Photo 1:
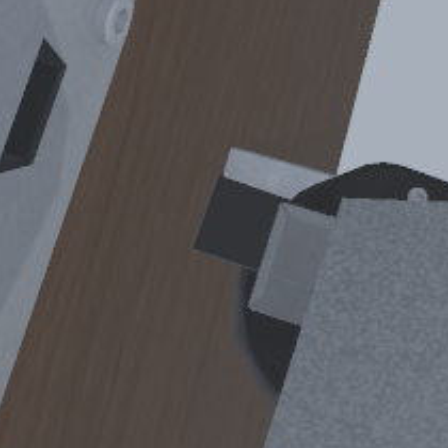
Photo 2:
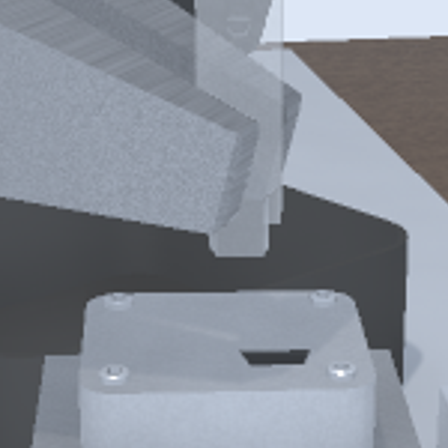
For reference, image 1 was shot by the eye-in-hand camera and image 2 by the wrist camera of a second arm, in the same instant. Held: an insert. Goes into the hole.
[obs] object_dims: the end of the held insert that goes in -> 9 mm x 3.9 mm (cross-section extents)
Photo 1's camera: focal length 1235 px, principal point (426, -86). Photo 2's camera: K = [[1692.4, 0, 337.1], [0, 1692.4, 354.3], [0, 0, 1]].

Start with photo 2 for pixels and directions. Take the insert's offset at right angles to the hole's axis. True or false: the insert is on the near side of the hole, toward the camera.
True
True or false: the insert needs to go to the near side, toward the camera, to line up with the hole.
False
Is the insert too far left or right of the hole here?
left
